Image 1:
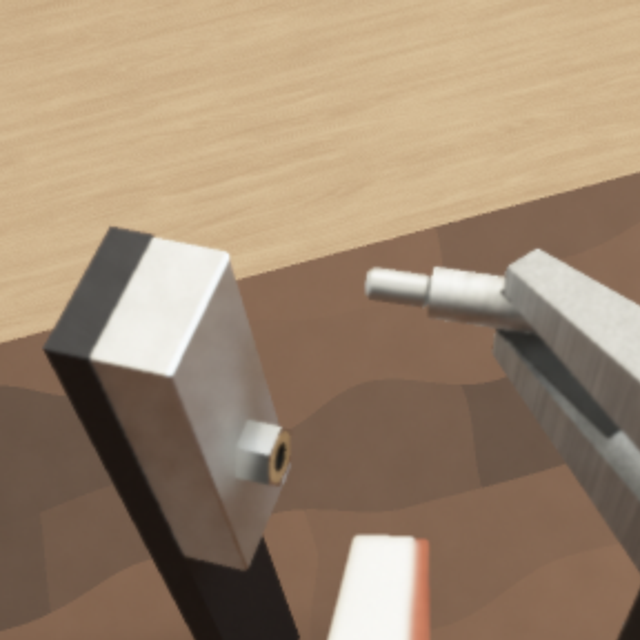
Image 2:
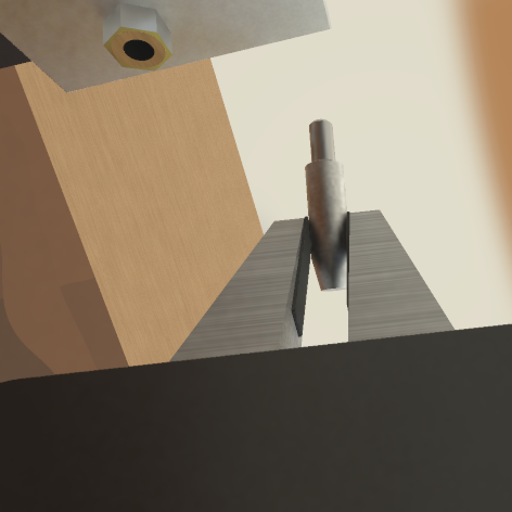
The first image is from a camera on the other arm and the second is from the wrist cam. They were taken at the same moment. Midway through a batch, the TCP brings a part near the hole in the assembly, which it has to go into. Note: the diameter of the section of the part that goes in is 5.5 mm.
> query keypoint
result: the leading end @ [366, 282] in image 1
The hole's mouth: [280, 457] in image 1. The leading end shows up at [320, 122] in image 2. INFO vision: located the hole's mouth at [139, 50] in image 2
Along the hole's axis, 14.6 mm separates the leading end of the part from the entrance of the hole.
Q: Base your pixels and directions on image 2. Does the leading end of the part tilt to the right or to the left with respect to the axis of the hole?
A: right
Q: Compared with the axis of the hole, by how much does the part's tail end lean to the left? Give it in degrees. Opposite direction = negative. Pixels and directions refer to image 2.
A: 5.4
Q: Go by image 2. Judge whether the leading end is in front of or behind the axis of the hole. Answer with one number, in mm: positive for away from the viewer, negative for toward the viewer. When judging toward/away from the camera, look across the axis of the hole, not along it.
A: 9.7
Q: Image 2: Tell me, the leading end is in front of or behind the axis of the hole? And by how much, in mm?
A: behind, 9.7 mm
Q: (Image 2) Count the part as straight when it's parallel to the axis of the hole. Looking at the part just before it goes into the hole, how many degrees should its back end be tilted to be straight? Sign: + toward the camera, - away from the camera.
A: +11.7°
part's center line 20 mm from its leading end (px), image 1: [483, 300]
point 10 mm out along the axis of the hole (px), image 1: [330, 468]
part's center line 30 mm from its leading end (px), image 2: [330, 248]
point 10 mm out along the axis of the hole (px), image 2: [140, 87]
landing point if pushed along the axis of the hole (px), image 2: [309, 75]
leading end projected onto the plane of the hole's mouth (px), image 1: [286, 267]
